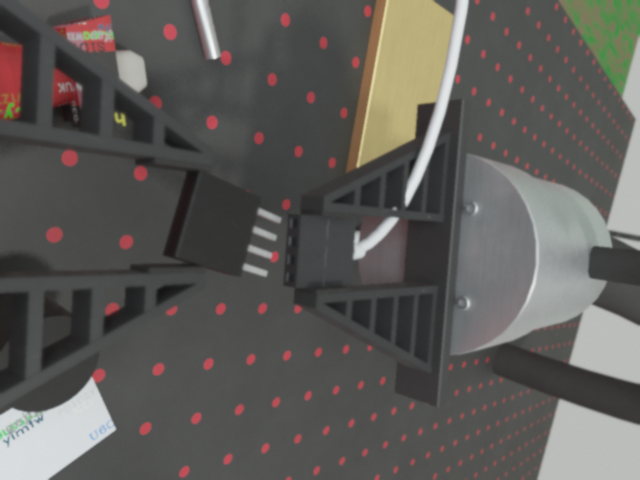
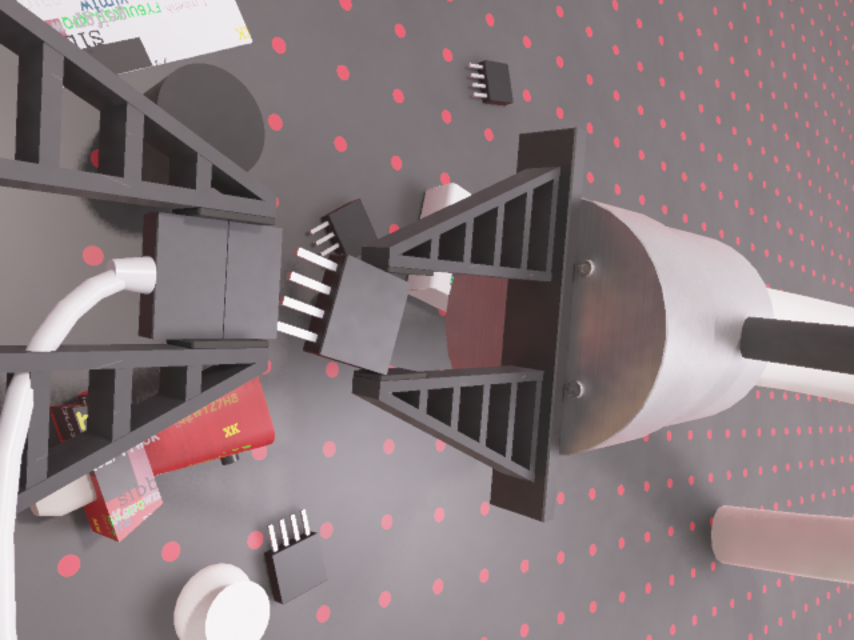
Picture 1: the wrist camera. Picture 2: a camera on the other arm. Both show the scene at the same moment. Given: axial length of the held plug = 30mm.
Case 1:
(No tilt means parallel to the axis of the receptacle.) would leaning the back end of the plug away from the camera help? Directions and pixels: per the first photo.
yes
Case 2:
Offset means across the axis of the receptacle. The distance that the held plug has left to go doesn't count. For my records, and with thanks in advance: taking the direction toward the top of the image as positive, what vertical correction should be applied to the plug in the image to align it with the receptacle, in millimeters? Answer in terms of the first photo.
-1 mm
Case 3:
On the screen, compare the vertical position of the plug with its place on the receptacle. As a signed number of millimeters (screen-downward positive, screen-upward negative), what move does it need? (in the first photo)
+1 mm
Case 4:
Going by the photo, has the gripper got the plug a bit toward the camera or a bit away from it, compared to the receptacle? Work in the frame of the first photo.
A bit away from the camera, 3 mm.
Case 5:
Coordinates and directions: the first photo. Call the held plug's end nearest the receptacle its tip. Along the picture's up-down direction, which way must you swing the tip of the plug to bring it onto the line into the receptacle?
Upward
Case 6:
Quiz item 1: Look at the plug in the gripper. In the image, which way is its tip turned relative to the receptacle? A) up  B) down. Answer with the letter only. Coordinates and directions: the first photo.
B
